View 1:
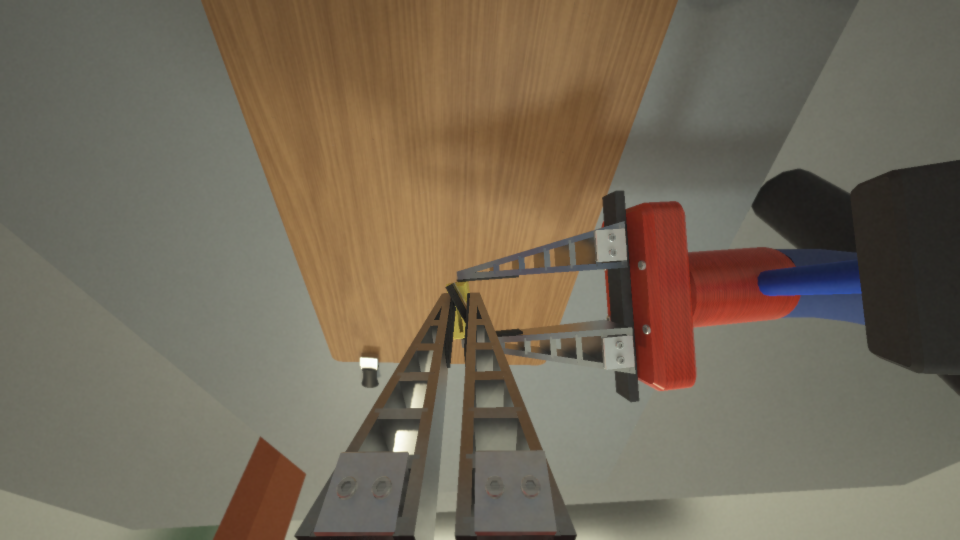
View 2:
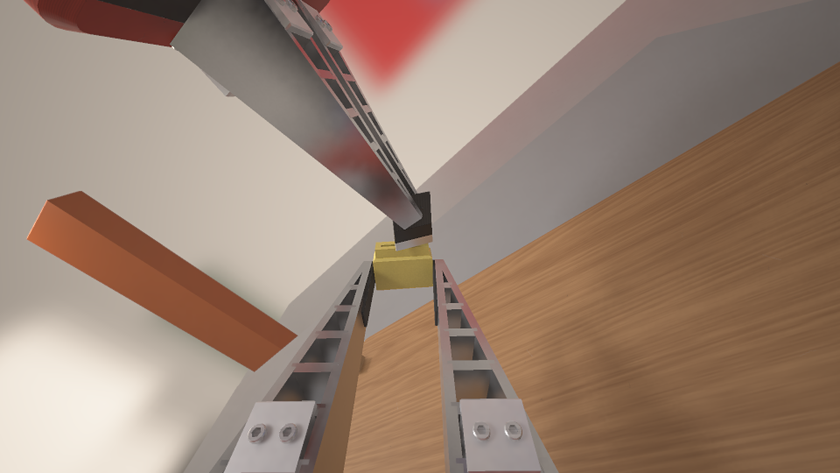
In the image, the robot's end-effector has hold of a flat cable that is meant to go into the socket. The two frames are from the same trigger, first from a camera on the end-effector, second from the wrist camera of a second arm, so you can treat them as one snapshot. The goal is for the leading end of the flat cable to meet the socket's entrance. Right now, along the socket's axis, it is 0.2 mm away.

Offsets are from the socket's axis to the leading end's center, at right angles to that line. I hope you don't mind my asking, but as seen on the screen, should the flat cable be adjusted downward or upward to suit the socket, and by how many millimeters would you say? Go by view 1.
Downward, 6.6 mm
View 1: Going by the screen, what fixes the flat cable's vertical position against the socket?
Bring it lower
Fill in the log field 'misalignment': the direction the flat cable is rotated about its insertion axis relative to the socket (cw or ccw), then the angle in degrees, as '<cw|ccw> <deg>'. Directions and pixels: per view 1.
ccw 21
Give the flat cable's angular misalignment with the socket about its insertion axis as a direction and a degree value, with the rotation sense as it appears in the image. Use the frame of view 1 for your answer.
anticlockwise 21 deg
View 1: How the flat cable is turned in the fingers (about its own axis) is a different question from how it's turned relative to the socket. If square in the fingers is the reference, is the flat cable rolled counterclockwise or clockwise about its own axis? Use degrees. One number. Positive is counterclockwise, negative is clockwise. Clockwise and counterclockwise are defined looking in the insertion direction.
28
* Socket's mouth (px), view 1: [458, 312]
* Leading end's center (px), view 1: [463, 299]
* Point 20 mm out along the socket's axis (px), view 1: [454, 318]
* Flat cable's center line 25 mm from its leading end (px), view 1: [457, 306]
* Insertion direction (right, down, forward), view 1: [0.03, -0.01, 1.00]
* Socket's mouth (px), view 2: [401, 244]
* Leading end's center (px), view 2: [414, 246]
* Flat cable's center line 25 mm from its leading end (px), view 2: [410, 196]
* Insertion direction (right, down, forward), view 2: [0.04, 0.90, 0.44]
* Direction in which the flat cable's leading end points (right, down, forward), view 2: [0.06, 0.91, 0.42]
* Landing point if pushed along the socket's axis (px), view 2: [414, 246]
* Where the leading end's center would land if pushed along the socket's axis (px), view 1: [463, 299]
